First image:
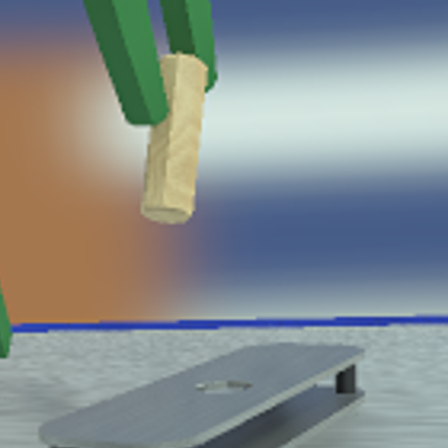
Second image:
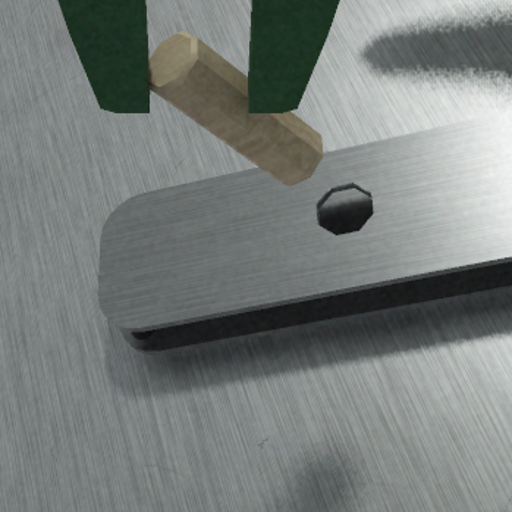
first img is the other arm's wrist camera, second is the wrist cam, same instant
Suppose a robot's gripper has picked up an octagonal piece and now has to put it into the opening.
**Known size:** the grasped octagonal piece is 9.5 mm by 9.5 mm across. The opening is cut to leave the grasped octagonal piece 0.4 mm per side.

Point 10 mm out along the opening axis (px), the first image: (221, 335)
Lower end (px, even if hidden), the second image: (300, 158)
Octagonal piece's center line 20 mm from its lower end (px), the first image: (176, 119)
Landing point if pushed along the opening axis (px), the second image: (350, 260)
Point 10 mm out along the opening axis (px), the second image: (330, 179)

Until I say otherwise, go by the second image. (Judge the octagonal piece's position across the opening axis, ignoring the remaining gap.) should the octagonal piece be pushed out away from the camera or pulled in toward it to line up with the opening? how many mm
pushed out away from the camera, 11 mm
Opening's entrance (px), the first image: (224, 386)
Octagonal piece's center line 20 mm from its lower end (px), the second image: (221, 99)
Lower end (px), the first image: (165, 217)
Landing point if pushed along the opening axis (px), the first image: (175, 383)
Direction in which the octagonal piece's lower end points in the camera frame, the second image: [0.63, 0.48, 0.60]
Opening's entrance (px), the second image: (344, 208)
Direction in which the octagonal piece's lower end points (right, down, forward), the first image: [-0.09, 0.98, -0.18]

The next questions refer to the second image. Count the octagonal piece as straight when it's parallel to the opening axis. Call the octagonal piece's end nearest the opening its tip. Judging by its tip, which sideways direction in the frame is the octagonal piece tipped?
Right

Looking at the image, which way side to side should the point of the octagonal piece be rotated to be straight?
Left

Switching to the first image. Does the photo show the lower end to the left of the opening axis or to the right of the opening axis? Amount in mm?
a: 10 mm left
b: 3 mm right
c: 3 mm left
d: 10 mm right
a

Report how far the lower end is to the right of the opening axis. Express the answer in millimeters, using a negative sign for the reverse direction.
-10

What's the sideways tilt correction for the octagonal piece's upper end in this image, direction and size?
Left, 9°
